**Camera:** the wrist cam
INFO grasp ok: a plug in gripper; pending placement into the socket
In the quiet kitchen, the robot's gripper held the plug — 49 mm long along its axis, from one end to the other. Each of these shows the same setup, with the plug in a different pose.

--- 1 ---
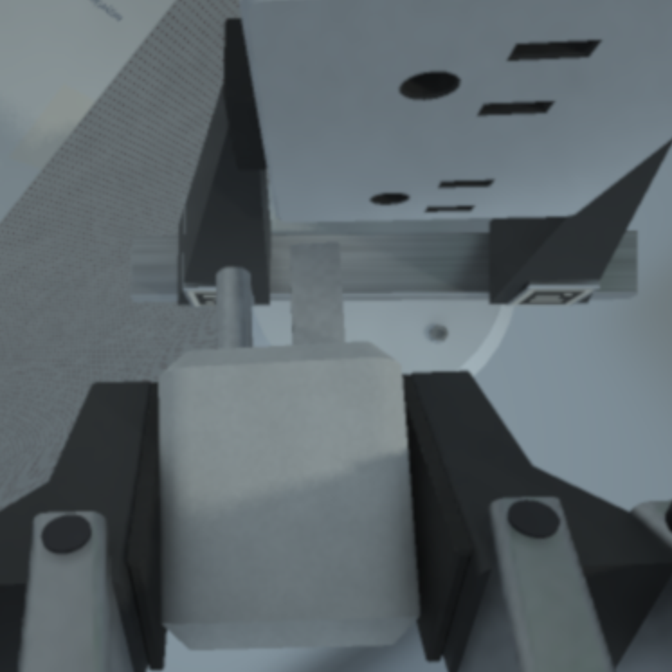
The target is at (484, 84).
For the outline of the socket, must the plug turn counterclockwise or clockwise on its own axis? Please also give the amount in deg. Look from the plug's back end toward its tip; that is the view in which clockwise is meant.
counterclockwise, 1.5°
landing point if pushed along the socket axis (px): (276, 148)
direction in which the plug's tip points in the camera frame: [-0.03, -0.98, 0.18]

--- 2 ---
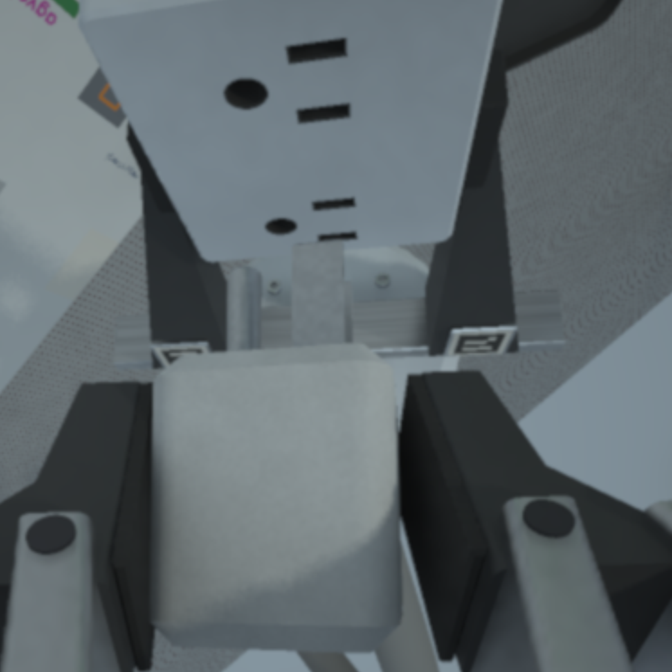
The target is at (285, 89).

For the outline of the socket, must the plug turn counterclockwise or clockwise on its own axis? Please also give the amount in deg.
clockwise, 2.9°
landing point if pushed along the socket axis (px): (284, 80)
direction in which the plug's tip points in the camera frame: [0.01, -0.99, 0.15]

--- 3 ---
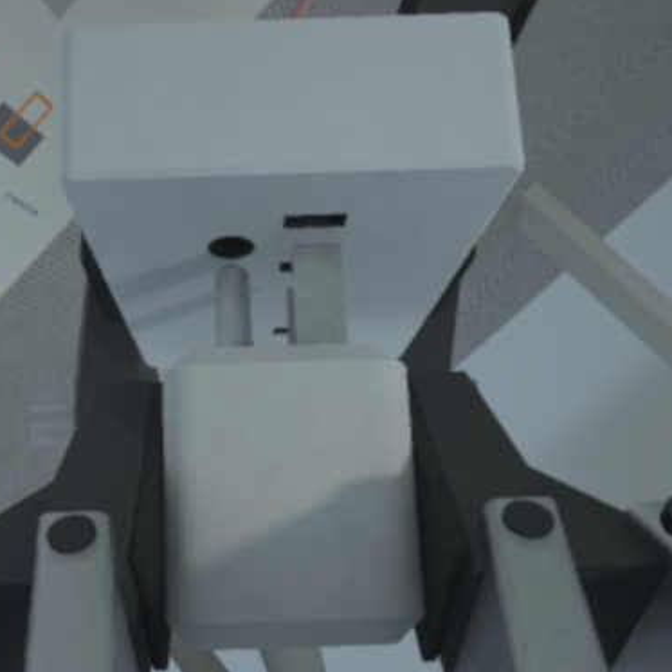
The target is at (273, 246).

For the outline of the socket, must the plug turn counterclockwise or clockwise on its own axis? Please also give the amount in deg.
0.0°
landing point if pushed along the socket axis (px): (273, 246)
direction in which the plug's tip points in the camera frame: [-0.03, -0.98, 0.18]

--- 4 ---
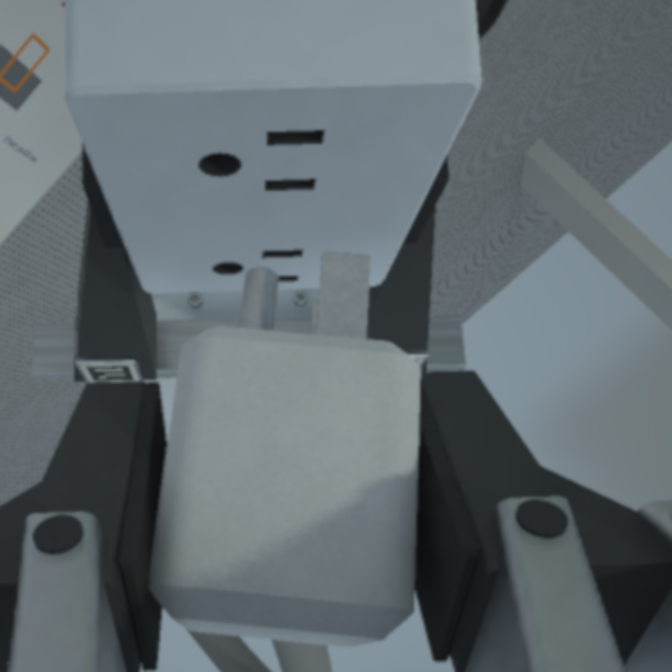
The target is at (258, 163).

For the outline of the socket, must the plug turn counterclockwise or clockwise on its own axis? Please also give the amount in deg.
0.0°
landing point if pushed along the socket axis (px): (297, 145)
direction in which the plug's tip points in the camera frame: [0.10, -0.95, 0.29]

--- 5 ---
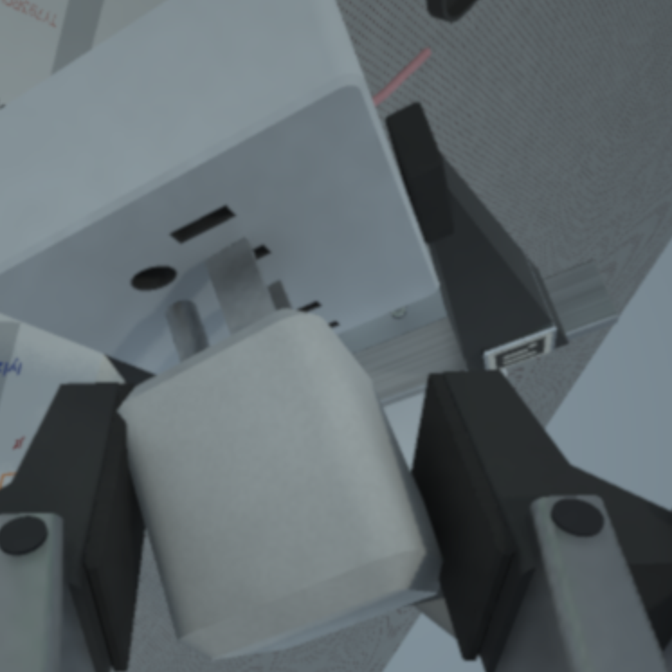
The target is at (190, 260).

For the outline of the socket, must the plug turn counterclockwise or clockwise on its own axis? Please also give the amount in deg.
counterclockwise, 0.8°
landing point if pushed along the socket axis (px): (210, 275)
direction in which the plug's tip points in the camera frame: [-0.31, -0.89, 0.33]

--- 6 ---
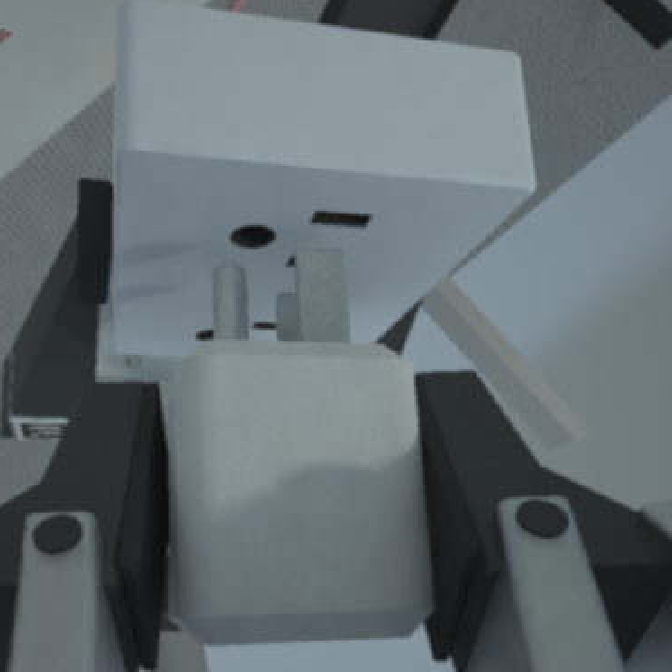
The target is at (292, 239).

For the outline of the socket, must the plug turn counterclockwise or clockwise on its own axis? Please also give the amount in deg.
clockwise, 2.5°
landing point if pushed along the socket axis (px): (269, 230)
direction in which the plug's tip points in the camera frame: [-0.04, -0.98, 0.22]
